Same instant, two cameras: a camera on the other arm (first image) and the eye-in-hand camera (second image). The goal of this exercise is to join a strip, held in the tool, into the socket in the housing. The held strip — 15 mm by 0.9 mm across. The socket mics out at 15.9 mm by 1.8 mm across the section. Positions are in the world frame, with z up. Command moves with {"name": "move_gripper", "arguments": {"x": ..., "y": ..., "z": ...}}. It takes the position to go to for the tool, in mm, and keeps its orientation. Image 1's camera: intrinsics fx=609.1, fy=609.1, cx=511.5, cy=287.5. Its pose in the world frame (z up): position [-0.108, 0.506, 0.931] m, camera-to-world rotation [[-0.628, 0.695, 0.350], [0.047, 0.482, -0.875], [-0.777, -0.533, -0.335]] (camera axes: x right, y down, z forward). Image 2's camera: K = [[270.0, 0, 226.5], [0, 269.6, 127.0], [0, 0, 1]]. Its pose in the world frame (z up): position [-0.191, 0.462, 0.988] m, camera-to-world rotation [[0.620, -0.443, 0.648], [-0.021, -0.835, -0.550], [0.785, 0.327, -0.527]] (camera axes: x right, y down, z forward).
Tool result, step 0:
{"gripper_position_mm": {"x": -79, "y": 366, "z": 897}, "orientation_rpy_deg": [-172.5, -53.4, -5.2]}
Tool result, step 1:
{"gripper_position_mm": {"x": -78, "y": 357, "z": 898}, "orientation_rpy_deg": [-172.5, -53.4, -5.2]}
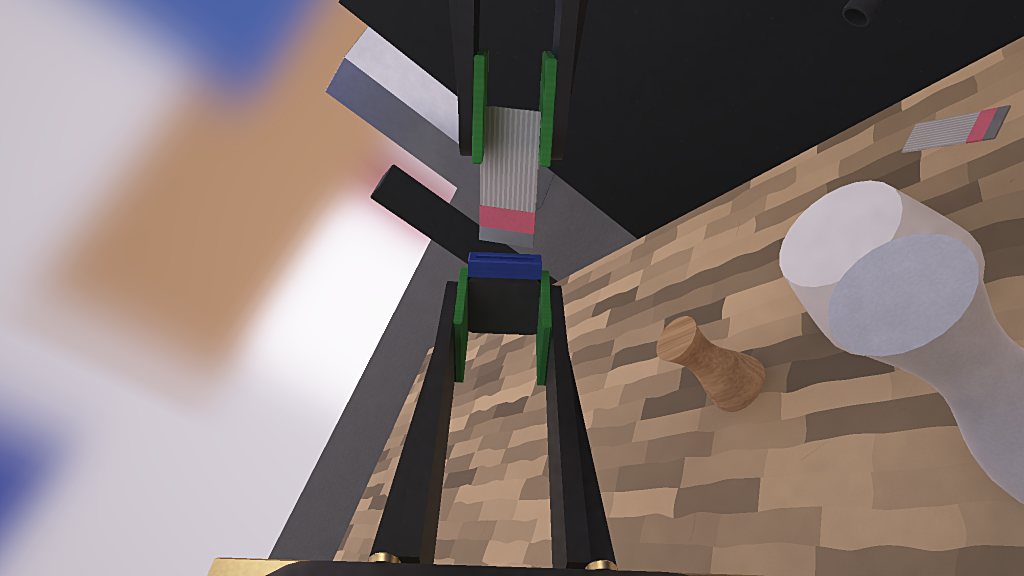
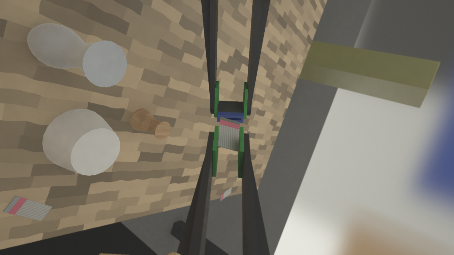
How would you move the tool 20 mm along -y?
{"name": "move_gripper", "arguments": {"x": -78, "y": 337, "z": 898}}

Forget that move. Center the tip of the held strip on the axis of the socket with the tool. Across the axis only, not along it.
{"name": "move_gripper", "arguments": {"x": -78, "y": 354, "z": 898}}

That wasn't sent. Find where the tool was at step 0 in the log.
{"x": -79, "y": 366, "z": 897}

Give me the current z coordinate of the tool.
898
